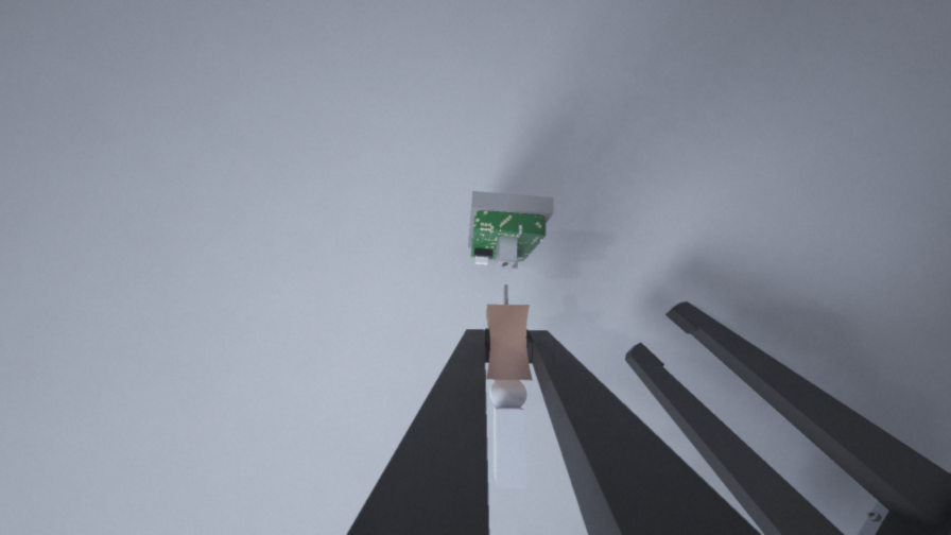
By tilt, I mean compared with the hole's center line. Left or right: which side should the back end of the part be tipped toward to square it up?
Left
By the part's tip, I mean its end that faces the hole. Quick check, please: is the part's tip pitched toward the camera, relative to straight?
No
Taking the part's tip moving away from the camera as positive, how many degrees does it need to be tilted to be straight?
-8°
